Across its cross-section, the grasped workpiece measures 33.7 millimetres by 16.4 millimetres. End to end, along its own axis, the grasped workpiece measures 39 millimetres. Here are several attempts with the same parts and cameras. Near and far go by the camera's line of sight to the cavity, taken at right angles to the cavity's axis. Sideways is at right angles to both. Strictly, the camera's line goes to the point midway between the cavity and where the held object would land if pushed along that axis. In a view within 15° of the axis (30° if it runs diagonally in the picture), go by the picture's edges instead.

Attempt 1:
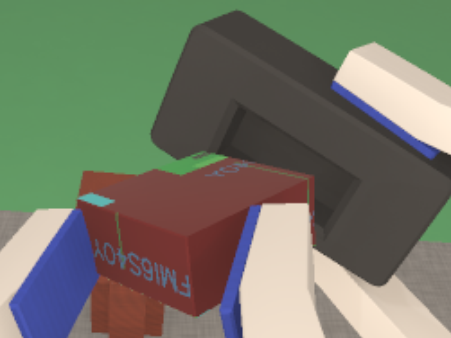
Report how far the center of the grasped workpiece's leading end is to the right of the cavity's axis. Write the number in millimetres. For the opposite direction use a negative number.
0.3
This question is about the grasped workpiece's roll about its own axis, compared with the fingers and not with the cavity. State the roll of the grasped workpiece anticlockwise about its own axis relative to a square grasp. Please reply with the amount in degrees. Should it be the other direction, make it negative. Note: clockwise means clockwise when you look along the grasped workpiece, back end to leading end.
-3
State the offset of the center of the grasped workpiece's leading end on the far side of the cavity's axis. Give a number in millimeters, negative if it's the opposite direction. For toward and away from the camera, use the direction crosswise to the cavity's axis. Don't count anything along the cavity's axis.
0.2
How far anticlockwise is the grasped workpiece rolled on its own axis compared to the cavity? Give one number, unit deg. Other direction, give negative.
30

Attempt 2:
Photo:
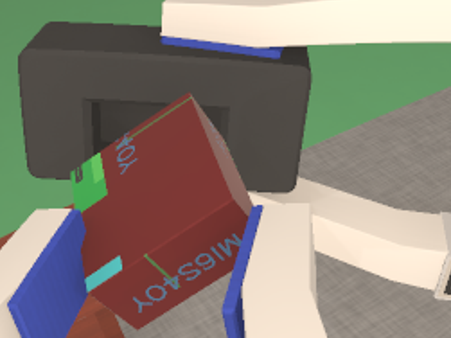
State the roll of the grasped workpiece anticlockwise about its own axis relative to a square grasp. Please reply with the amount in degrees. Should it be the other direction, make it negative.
19
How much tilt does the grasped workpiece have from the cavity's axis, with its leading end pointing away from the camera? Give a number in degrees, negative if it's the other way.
-1
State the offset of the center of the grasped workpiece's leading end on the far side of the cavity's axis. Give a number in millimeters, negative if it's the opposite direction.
-4.9
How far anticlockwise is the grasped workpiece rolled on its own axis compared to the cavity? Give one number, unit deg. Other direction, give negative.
34

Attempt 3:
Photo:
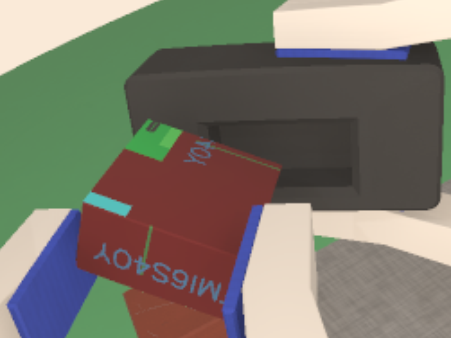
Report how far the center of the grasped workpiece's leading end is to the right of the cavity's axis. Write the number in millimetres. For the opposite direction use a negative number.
-15.4
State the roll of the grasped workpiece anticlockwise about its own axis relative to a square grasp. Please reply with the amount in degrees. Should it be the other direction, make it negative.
-22
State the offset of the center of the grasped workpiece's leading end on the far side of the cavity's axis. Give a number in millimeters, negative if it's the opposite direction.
8.0
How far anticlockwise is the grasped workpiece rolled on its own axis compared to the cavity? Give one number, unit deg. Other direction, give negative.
-22

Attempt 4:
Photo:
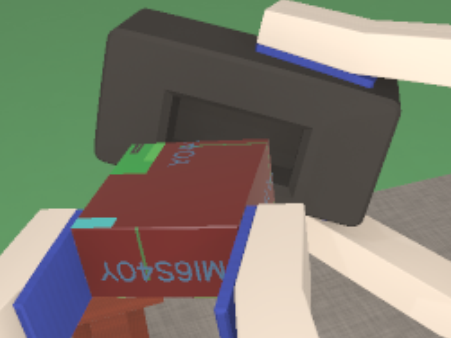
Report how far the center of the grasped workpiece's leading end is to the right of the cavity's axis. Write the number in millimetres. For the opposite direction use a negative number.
-3.1
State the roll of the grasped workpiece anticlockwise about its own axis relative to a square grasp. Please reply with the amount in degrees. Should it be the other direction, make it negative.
0
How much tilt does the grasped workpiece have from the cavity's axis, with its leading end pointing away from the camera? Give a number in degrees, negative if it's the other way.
1
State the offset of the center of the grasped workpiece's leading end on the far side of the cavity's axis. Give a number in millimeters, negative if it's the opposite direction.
3.4
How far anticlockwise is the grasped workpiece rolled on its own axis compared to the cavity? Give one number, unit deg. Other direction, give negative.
18

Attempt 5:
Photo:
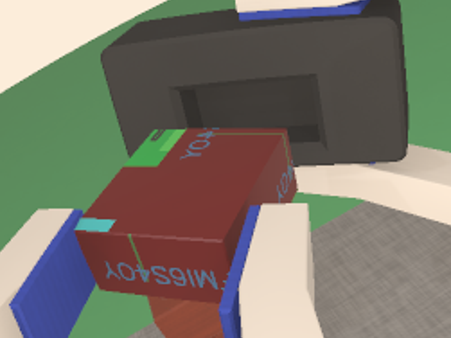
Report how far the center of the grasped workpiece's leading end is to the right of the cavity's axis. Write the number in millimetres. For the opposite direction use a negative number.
-0.1
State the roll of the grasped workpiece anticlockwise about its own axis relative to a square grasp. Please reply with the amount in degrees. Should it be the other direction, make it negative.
4
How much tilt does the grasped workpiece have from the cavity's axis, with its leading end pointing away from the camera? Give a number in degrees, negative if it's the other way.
-7
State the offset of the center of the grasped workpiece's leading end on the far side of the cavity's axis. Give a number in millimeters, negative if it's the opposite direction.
4.0
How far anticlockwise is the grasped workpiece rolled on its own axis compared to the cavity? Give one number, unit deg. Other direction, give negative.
-1

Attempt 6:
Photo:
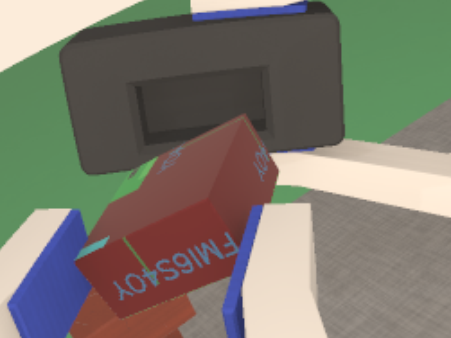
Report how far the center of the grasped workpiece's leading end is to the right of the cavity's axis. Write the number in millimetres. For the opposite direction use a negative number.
1.9
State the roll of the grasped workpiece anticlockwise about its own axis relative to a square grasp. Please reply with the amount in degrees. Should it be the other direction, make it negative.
24
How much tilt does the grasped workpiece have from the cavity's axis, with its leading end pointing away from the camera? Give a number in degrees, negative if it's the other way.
-6
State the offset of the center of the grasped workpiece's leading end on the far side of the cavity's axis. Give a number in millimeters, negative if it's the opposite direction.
6.8
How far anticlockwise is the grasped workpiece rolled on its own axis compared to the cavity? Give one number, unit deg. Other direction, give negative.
24

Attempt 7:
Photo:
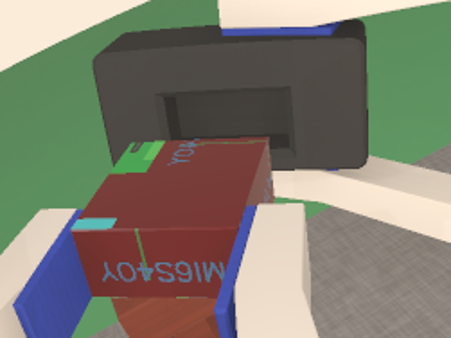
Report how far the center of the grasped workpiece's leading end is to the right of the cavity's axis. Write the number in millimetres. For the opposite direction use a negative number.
0.0
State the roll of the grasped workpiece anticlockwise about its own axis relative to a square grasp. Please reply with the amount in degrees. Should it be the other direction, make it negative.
0
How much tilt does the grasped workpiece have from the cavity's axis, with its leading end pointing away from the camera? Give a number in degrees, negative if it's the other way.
0
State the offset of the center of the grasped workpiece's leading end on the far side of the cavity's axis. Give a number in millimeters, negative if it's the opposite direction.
0.0
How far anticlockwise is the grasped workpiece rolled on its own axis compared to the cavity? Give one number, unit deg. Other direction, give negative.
0

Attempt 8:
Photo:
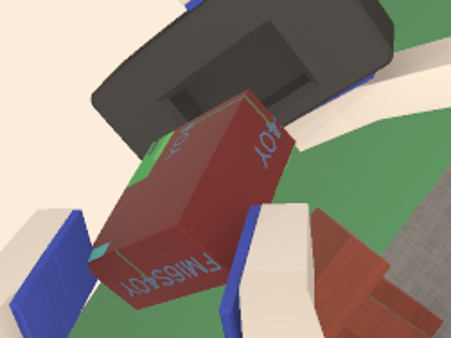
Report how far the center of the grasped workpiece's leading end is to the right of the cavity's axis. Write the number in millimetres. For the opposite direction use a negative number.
2.3
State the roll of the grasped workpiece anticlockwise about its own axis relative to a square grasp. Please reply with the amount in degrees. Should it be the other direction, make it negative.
34
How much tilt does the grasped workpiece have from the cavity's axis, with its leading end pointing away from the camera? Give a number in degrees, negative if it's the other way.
-15
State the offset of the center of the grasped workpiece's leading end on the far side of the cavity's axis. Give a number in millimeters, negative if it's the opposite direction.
2.5
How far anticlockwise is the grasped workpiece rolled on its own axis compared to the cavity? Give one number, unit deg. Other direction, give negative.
0
